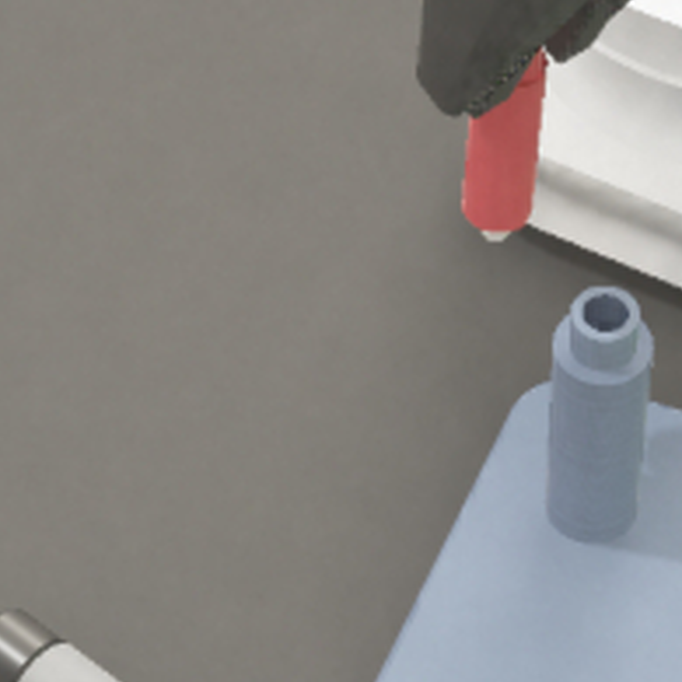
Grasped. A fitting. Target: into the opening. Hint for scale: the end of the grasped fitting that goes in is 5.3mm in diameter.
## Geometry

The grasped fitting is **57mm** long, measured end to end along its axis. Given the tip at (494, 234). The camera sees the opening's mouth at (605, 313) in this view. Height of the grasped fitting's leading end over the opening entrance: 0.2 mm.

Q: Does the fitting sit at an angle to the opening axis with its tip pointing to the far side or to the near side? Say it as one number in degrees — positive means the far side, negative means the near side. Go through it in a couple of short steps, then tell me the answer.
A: If it were straight, the fitting would be seen about 38° from end-on
It's seen about 41° from end-on
Its top leans 41 - 38 = 3° to the far side, so its tip points to the near side
Answer: -3

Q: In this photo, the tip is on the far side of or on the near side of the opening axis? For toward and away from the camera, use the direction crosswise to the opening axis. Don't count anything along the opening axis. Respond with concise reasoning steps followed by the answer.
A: Tip at (494, 234), opening at (605, 313)
Gap along the axis ≈ 0.2 mm
Pushed straight in, it lands at (494, 235)
Its miss has a component of 72.0 px to the far side
Scale that way ≈ 6.46 px/mm
Offset = 72.0 / 6.46 = 11.1 mm
Answer: far side
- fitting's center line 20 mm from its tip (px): (505, 125)
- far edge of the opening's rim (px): (606, 294)
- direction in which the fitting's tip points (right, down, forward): [-0.08, 0.57, 0.82]
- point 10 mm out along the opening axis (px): (609, 262)
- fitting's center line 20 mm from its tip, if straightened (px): (497, 129)
